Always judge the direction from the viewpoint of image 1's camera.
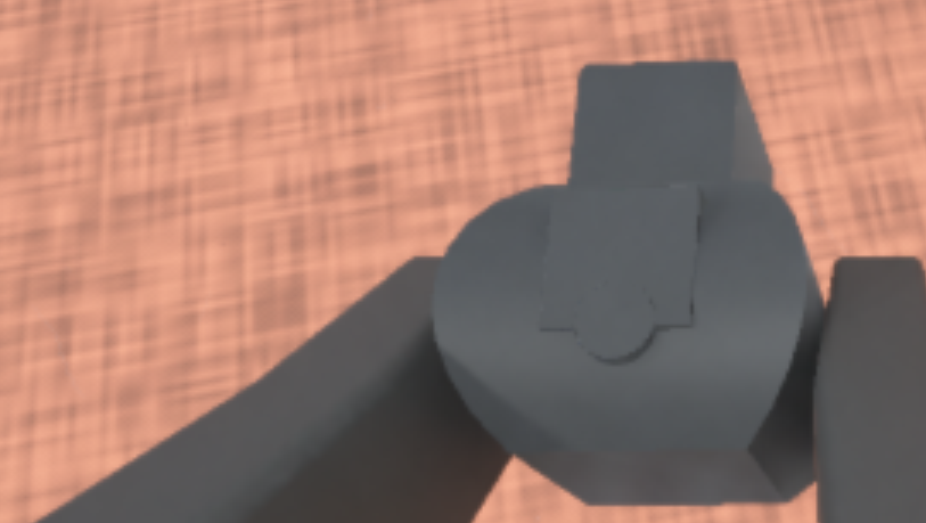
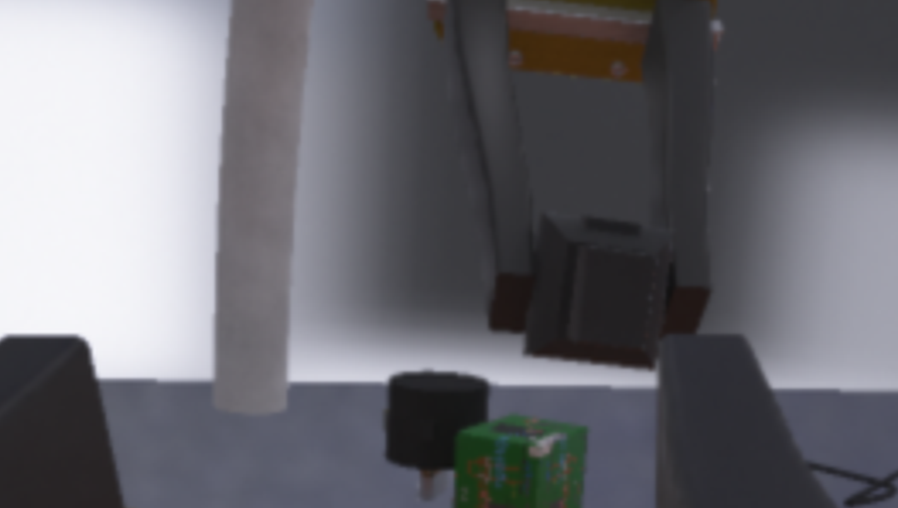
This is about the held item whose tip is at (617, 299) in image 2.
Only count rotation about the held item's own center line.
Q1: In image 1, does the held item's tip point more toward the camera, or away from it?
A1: away
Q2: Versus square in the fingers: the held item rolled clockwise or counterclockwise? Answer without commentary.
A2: counterclockwise
